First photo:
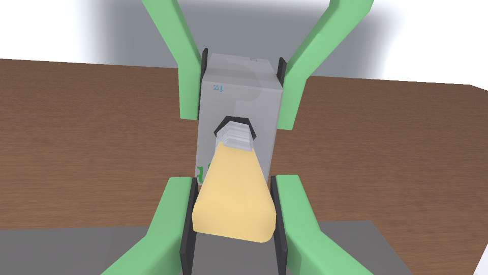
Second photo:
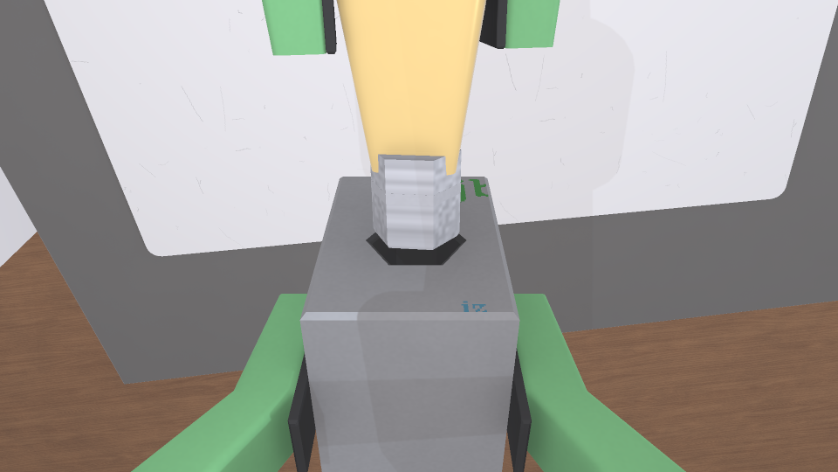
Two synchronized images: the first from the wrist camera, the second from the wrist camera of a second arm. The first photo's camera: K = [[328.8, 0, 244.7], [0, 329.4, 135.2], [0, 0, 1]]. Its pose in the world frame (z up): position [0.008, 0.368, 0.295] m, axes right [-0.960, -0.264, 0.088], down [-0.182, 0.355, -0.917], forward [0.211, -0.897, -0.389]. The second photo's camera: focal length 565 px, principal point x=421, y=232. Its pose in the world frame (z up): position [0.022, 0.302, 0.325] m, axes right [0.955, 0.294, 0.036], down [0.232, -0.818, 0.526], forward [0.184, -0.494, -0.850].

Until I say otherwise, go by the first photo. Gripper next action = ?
Swing the grasped piece's tail end 8° nearer to the camera, pivoting on its tip. Turn it 8° anticlockwise, as seen from its tail end. Then slide it straight in.
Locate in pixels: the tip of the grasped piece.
x=235, y=135
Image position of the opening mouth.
x=235, y=134
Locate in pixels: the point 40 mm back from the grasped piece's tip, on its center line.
x=234, y=209
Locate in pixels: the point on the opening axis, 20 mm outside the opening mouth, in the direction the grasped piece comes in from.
x=235, y=158
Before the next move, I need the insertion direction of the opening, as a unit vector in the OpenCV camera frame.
[-0.03, -0.40, 0.92]
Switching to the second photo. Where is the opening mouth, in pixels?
x=416, y=240
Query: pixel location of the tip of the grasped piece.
x=416, y=233
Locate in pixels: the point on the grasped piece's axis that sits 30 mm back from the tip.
x=413, y=42
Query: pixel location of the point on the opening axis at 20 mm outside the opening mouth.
x=415, y=125
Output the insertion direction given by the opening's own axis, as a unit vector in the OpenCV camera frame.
[0.00, 0.85, 0.52]
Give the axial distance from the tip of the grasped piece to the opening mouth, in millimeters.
1.3 mm
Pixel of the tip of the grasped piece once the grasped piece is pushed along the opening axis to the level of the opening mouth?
x=416, y=240
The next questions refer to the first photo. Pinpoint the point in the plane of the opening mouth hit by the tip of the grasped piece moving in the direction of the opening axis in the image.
x=235, y=134
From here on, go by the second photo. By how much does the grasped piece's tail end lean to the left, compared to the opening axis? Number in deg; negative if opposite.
0
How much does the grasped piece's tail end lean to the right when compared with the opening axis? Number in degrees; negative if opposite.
0
